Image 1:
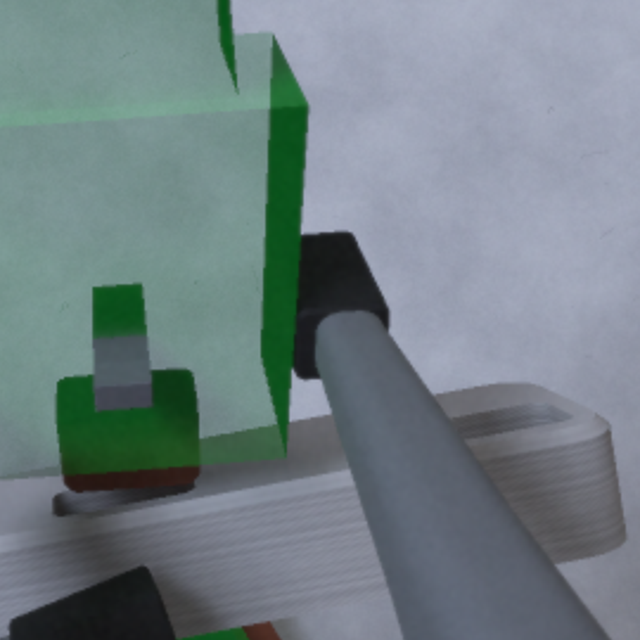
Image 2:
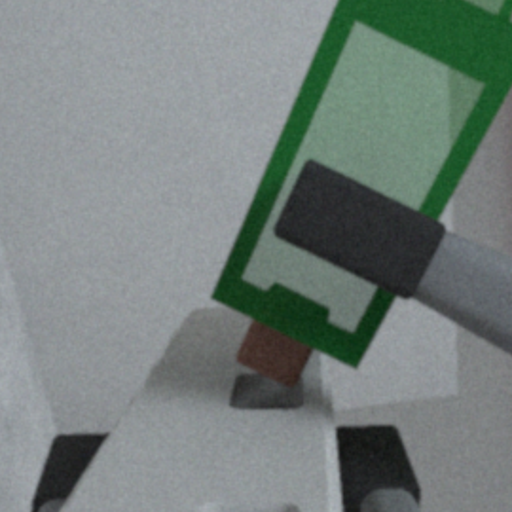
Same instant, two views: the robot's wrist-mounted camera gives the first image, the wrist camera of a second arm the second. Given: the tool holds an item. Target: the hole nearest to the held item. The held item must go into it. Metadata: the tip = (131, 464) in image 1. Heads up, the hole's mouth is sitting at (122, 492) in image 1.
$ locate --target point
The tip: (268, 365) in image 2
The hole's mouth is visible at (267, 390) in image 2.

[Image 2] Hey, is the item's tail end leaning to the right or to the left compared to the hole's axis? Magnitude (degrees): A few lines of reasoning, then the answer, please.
Tip at (268, 365)
50 mm back along its center line: (423, 45)
If it were straight, that would be at (269, 4)
The difference has a component of 157.3 px to the right
At about 7.36 px/mm, that's 157.3 / 7.36 = 21.4 mm
Its tail end leans asin(21.4 / 50) = 25° that way, so its tip points to the left
Final answer: 25° right
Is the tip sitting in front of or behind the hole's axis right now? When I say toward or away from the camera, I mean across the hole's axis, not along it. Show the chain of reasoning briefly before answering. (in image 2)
Image 2: tip at (268, 365), hole at (267, 390)
Image 1: tip at (131, 464), hole at (122, 492)
Let g be the gap along the axis, d the offset away from image 2's camera, and s the offset to the right in image 2
s ≈ 0.1 mm
In image 2 it looks 3.8 mm out along the axis: 0.96 g + 0.29 d = 3.8
In image 1 it looks 1.7 mm across the axis (right is positive): 1.0 d + 0.03 s = 1.7
Solving: g = 3.4 mm, d = 1.7 mm
Final answer: Behind
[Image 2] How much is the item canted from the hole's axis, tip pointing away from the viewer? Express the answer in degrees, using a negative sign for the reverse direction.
-3
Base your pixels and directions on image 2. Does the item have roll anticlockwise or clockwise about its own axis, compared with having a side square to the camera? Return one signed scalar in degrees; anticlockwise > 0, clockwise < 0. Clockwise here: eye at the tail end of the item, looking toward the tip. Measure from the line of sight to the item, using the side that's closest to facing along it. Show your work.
Across its tip, its midline runs from (240, 352) to (295, 378)
Square to the camera, that would run from (240, 352) to (295, 378)
So it's rolled about 0°
Final answer: 0
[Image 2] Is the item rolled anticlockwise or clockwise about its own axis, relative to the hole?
Clockwise
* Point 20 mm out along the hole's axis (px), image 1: (95, 340)
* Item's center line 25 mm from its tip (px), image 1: (118, 300)
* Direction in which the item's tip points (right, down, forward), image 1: [0.06, 0.88, 0.46]
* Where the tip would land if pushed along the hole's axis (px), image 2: (268, 387)
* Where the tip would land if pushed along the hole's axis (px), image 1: (135, 489)
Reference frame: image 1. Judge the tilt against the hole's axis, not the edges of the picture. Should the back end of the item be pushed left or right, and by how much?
Left, 4°
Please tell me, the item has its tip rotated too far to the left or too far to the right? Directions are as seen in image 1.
Too far to the left.
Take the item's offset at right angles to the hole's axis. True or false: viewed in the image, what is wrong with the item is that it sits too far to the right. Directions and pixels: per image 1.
True
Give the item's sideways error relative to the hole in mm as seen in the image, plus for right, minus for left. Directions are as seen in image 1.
+1.7 mm
